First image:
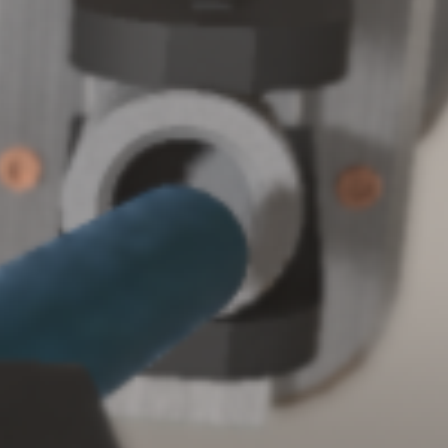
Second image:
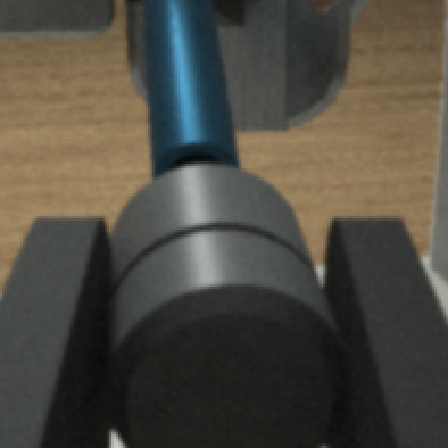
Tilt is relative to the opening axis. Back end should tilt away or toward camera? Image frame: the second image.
away

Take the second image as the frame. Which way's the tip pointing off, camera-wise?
Away from the camera.
